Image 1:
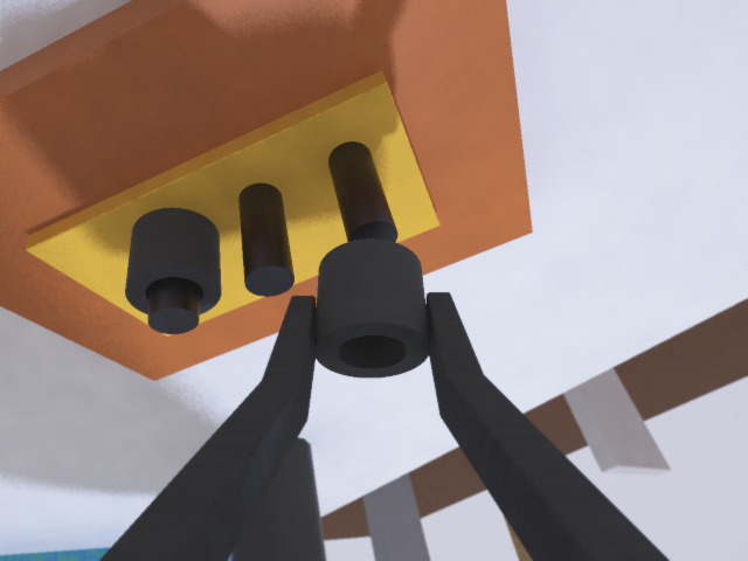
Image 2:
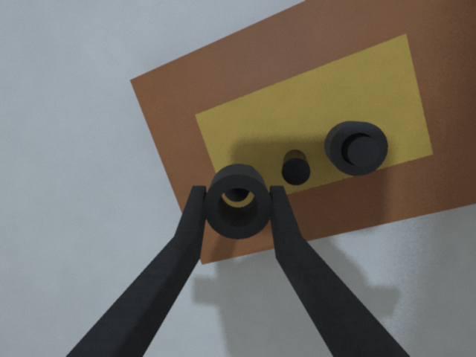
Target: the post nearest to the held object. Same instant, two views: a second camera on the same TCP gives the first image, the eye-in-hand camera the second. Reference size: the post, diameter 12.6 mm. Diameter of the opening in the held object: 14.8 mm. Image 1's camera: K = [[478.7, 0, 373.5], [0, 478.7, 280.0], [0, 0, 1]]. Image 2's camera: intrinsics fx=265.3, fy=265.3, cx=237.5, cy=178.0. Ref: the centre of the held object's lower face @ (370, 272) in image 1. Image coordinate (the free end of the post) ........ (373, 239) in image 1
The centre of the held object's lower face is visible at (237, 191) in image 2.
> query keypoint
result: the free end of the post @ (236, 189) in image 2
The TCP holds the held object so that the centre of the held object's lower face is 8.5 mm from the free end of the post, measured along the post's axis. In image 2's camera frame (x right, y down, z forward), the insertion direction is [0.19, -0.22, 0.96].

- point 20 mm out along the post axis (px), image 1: (392, 305)
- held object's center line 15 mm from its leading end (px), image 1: (371, 326)
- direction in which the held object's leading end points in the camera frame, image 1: [-0.02, -0.80, 0.60]
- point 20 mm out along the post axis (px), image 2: (226, 202)
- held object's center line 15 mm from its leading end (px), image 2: (237, 202)
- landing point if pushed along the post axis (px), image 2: (241, 186)
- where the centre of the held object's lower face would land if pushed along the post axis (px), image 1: (363, 245)
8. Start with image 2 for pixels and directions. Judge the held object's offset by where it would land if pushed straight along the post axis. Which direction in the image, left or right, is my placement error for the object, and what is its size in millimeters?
Right, 3 mm
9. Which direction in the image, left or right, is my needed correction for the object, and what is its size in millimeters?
Left, 3 mm
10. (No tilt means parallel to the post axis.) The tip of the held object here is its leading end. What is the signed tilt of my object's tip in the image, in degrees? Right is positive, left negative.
-11°
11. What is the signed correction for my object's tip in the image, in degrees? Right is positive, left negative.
11°
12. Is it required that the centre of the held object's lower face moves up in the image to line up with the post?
no
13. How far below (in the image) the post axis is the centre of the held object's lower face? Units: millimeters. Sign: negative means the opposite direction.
-2
